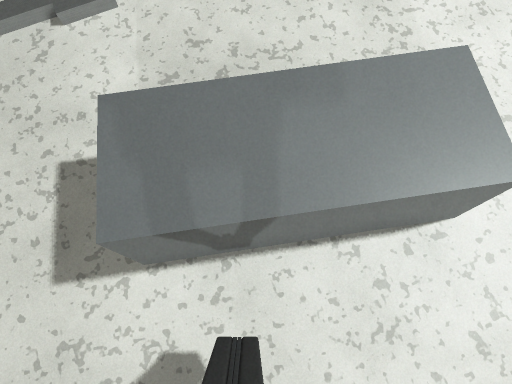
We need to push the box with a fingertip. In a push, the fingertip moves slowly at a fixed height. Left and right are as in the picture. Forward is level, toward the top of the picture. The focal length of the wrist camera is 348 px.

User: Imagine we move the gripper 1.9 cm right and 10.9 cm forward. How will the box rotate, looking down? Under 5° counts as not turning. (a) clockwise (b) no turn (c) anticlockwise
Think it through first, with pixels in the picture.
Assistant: The push goes from (237, 351) to (280, 103).
In the picture, it goes mostly up.
The center of mass is at (294, 162). Projected to the push's height, it's at (295, 156).
The push's line passes left of the center of mass.
Pushing up, left of the center of mass, turns it clockwise.
Answer: a

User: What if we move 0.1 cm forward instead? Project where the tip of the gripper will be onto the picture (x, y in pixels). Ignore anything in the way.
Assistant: (237, 349)

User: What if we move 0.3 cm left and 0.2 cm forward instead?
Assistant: (229, 345)
